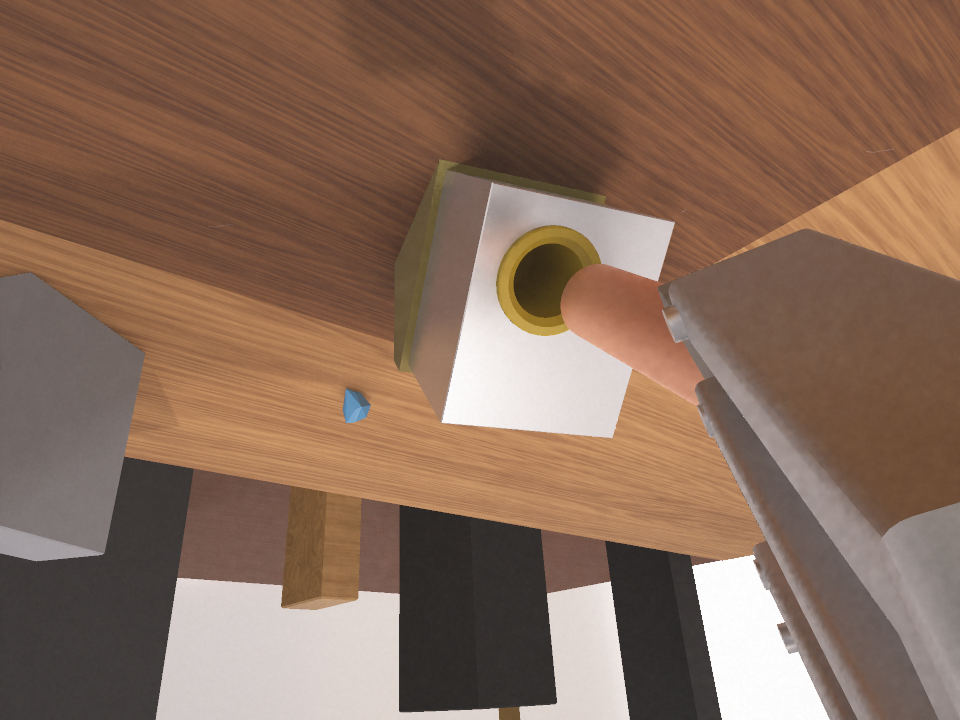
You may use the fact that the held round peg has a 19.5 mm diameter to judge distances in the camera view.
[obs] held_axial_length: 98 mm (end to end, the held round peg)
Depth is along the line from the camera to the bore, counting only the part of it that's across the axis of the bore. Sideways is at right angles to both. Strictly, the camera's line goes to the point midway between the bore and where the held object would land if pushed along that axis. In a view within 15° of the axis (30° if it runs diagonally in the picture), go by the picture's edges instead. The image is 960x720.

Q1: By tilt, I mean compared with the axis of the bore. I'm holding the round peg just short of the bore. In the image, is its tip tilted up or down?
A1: Down
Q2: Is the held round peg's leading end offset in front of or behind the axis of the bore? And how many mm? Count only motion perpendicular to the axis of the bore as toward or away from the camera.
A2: 10.4 mm behind
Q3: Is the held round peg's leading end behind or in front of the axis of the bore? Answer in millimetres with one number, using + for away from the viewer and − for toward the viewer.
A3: +10.4
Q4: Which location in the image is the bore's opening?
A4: [552, 282]
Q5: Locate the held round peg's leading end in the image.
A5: [595, 301]
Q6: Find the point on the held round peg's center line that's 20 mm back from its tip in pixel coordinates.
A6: [635, 319]
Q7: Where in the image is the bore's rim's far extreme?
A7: [581, 299]
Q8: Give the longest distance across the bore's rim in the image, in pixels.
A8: 77
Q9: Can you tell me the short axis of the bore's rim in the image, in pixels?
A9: 68
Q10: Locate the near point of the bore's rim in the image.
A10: [521, 265]
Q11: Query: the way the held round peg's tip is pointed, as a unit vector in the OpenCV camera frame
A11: [-0.28, -0.28, 0.92]
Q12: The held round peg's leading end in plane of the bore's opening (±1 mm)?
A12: No
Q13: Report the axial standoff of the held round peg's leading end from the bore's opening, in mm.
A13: 6.2
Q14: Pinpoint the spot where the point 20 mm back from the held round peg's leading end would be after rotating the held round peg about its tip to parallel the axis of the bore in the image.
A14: [634, 323]
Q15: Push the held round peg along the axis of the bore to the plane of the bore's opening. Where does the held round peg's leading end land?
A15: [585, 296]
